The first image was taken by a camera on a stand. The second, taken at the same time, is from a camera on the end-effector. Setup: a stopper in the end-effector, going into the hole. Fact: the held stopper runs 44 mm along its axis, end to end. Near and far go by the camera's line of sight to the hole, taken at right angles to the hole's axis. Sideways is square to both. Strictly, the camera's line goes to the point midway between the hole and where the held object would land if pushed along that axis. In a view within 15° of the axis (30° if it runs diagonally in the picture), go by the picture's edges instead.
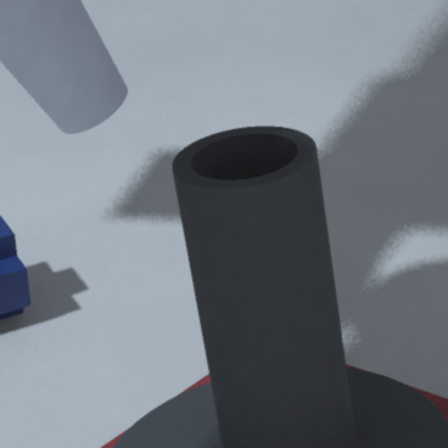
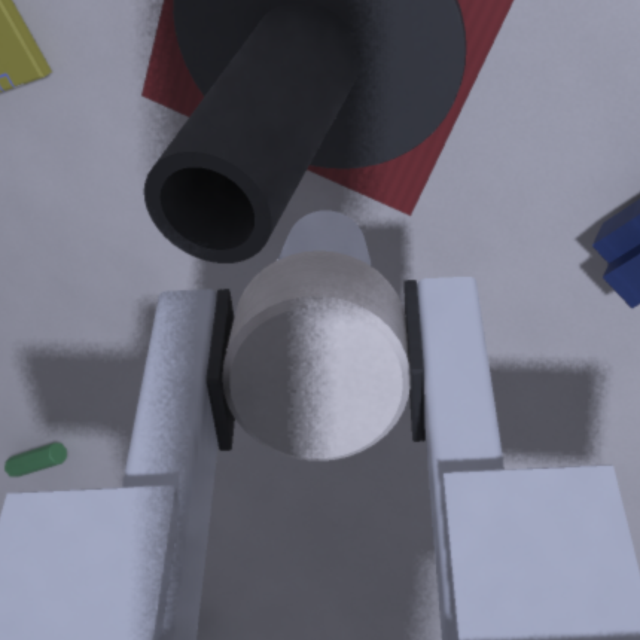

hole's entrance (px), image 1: (244, 156)
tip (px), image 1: (93, 107)
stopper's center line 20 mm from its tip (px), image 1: (25, 8)
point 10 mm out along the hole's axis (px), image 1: (235, 98)
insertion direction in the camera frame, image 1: [0.10, 0.87, 0.49]
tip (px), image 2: (326, 247)
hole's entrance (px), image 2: (207, 209)
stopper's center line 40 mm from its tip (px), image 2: (317, 368)
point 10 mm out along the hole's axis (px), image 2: (185, 244)
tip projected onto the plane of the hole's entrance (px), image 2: (341, 216)
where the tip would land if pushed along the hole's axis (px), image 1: (103, 156)

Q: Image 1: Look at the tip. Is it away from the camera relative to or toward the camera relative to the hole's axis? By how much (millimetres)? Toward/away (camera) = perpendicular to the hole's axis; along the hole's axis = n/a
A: away, 9 mm

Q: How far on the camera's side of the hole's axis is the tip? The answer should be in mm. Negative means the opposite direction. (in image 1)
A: -9

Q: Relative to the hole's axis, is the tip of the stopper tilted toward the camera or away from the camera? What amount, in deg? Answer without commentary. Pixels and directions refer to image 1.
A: away, 6.4 degrees

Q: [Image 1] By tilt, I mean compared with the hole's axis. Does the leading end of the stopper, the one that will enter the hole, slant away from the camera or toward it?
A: away
